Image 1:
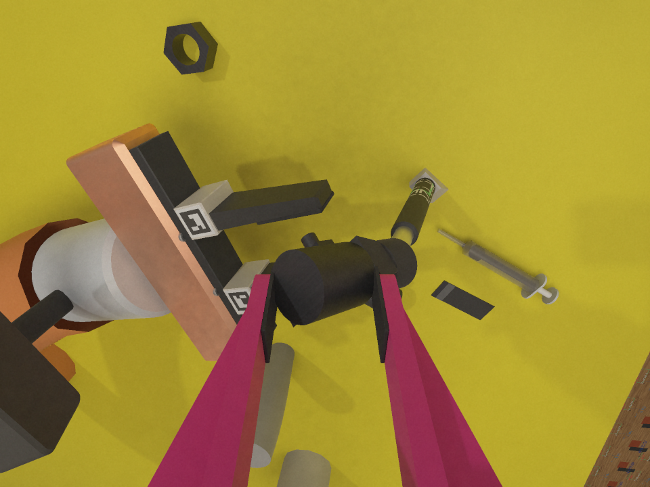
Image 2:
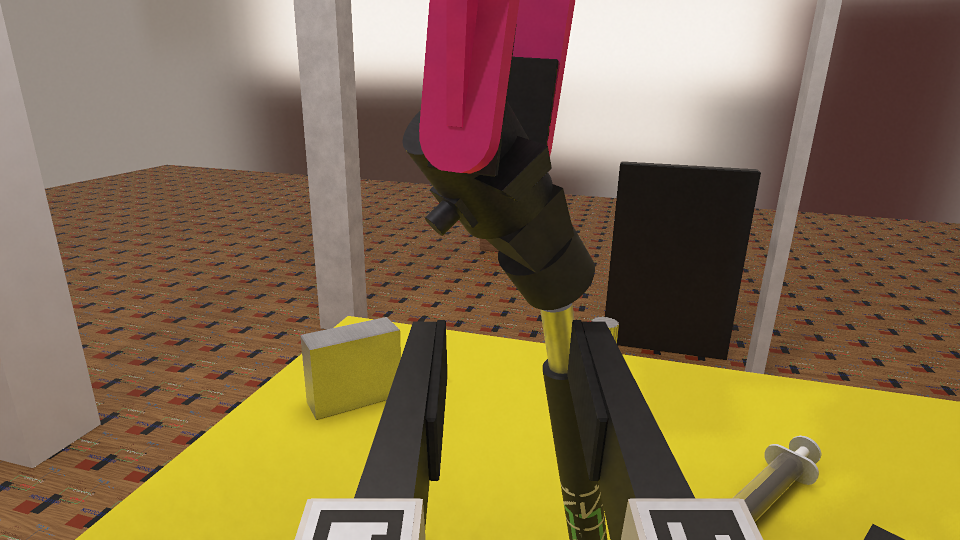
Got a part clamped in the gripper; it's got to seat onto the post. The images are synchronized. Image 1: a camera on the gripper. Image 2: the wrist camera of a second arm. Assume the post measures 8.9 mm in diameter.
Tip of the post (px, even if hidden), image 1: [396, 252]
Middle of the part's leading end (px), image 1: [394, 263]
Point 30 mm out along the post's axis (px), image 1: [380, 287]
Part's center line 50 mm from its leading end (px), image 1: [309, 284]
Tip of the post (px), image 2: [555, 303]
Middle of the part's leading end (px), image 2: [558, 278]
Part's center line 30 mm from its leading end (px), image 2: [507, 201]
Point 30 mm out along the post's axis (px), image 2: [541, 200]
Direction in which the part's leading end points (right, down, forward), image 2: [0.48, 0.61, 0.62]
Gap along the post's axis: 7 mm
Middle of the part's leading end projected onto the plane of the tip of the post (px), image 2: [561, 302]
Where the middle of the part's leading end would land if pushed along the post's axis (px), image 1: [398, 255]
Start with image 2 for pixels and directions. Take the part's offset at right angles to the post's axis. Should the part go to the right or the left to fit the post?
It should go to the left.
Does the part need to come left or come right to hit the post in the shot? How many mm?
Left, 2 mm
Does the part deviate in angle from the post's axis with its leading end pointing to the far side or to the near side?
Far side
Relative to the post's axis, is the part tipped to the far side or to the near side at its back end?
Near side
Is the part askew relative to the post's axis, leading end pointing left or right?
Right
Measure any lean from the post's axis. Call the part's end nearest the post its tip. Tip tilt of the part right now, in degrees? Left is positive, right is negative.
-18.4°
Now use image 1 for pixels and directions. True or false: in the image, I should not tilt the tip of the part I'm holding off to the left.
False
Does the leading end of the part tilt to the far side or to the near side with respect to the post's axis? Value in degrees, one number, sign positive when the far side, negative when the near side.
6.6
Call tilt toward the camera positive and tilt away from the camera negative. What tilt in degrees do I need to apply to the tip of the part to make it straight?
+6.6°
